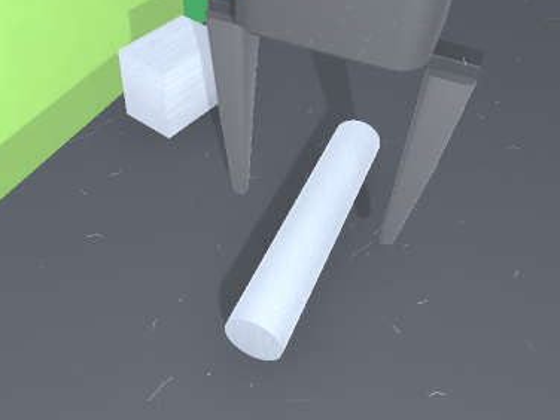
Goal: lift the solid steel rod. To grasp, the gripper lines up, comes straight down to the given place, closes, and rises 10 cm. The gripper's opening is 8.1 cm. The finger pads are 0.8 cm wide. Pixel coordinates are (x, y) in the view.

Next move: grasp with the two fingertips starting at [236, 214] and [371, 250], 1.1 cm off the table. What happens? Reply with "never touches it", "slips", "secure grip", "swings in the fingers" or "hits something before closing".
secure grip
